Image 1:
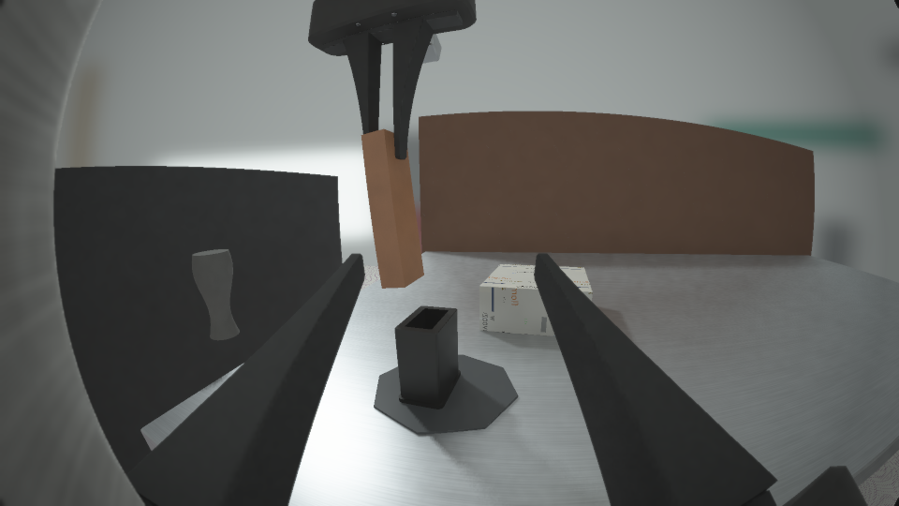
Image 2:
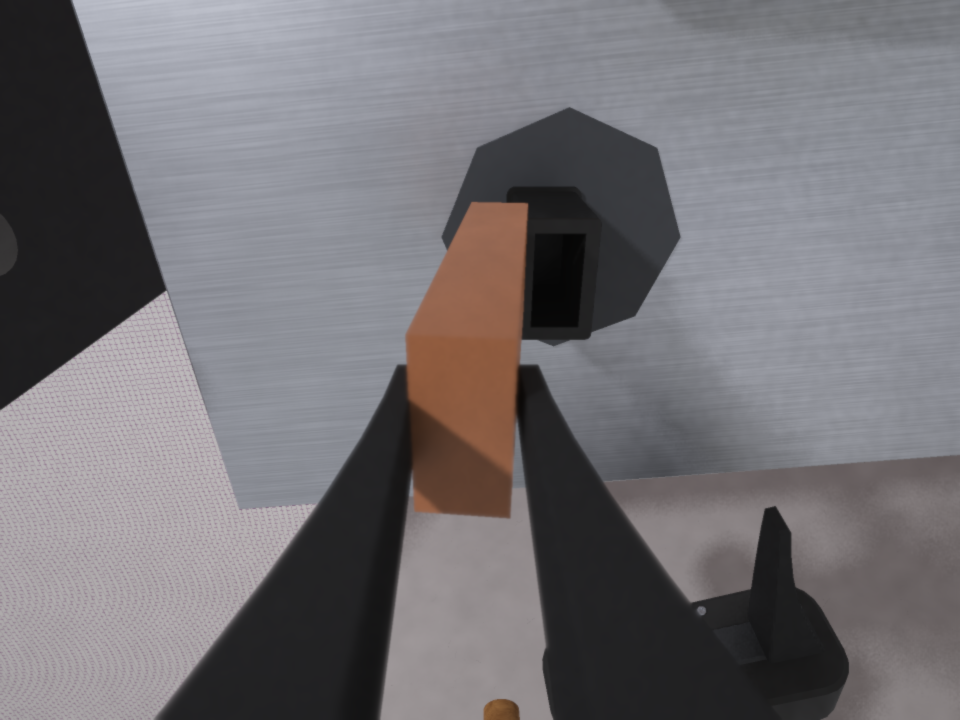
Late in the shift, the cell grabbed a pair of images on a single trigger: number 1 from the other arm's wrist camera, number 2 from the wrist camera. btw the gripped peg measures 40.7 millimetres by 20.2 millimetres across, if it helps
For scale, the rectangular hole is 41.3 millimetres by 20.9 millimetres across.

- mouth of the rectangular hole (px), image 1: (428, 317)
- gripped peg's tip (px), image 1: (404, 281)
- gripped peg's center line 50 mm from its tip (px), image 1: (395, 220)
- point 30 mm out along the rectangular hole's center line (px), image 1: (426, 280)
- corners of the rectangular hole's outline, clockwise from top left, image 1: (404, 326), (424, 308), (448, 310), (431, 329)
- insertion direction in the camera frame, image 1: [0.02, 0.99, 0.16]
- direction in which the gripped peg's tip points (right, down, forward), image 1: [0.13, 0.98, 0.14]
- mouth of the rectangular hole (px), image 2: (557, 282)
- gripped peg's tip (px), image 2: (498, 257)
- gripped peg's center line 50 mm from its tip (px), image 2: (488, 305)
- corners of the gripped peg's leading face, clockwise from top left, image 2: (471, 202), (528, 203), (523, 309), (471, 307)
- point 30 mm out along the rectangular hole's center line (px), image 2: (568, 307)
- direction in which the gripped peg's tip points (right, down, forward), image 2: [0.11, -0.44, 0.89]
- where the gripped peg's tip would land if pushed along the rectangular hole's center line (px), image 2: (495, 242)
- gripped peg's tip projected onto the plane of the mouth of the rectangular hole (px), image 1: (405, 308)

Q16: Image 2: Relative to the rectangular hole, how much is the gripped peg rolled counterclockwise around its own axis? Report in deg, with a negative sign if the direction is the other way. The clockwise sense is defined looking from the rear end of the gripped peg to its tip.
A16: 0

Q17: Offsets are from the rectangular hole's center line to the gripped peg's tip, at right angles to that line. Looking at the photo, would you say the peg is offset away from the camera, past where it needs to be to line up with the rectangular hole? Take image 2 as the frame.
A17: No

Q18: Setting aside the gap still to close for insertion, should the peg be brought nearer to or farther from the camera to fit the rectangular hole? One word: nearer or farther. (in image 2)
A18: farther

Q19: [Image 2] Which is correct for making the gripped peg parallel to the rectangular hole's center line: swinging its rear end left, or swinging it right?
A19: right

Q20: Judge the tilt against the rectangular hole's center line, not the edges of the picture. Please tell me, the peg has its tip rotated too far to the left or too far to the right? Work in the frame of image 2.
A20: Too far to the right.

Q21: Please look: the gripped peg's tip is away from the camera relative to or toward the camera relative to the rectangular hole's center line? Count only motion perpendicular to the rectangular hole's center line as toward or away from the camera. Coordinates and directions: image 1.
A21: away

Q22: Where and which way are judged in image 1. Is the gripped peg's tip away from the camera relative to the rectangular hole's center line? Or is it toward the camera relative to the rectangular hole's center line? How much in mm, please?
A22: away, 26 mm

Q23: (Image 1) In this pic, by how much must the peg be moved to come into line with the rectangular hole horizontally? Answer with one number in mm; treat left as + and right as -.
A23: -17 mm

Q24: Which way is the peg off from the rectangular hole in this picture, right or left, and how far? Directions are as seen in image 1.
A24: Left, 17 mm

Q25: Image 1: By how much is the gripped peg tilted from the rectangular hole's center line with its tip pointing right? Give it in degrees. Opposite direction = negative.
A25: +6

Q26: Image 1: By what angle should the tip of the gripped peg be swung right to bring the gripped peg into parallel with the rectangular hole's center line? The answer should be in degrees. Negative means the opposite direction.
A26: -6
